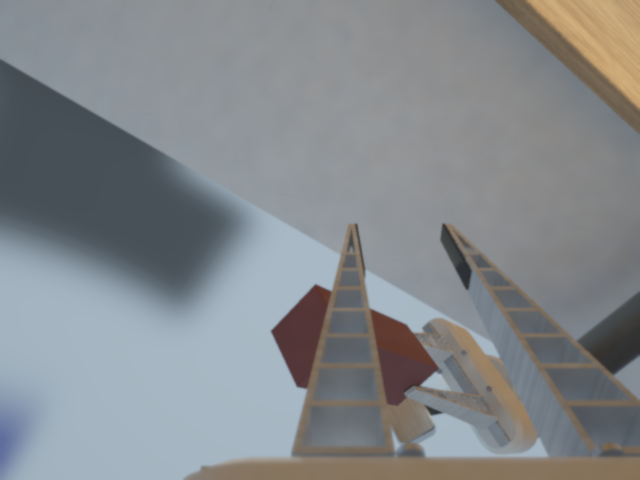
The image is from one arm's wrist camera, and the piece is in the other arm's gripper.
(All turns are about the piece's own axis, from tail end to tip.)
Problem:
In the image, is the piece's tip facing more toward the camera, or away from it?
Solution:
toward

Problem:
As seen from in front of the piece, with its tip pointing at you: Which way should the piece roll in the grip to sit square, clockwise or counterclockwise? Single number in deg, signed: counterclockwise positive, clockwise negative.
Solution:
-5
